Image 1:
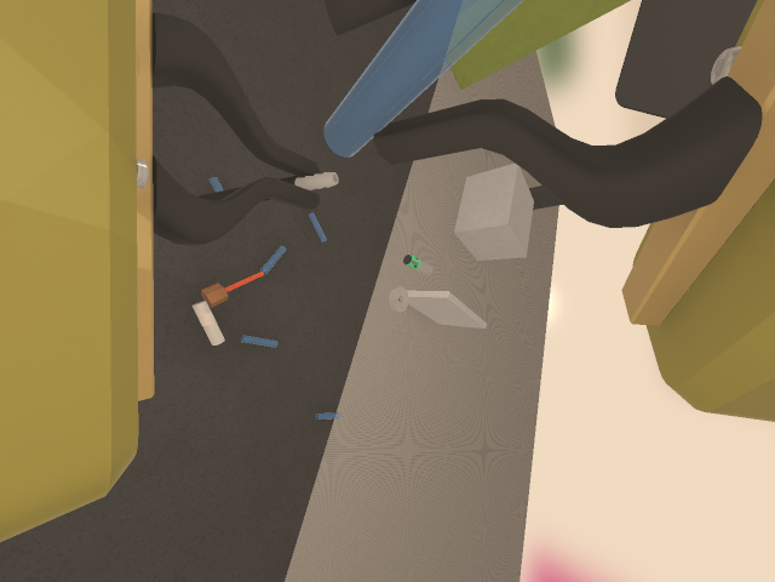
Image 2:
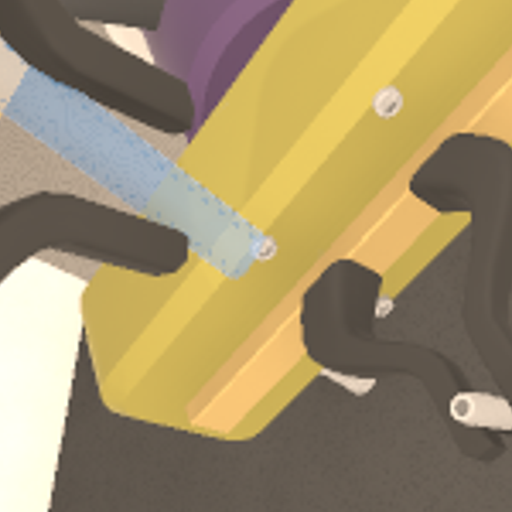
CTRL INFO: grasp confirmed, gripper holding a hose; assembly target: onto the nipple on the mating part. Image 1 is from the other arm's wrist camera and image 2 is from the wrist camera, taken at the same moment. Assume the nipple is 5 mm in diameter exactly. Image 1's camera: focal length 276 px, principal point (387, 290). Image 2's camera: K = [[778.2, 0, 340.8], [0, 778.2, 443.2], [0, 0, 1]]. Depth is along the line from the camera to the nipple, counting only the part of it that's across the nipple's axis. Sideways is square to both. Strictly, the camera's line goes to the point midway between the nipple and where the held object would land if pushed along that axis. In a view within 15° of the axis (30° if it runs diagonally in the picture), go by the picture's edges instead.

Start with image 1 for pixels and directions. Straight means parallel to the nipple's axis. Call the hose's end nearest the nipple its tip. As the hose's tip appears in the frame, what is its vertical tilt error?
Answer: Tip tilted down
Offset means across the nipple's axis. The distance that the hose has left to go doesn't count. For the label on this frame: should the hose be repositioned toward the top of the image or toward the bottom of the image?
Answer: Bottom
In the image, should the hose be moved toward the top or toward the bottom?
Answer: Bottom
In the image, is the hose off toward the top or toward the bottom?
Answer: Top
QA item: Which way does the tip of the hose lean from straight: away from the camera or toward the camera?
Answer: The tip leans 27° away from the camera.
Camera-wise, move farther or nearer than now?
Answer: Farther
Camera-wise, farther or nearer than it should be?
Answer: Nearer
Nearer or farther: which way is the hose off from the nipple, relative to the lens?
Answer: Nearer
